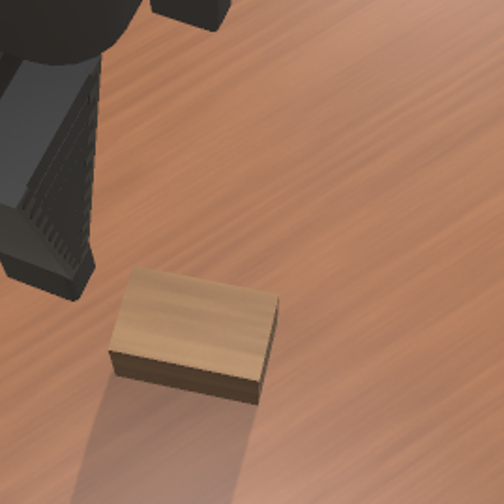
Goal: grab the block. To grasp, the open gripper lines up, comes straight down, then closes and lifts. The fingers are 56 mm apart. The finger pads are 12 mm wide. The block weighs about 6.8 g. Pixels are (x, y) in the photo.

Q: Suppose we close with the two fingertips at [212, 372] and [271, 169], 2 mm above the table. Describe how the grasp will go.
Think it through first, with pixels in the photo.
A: Way in: a finger hits the block at [174, 364].
Answer: A finger hits the block on the way in.
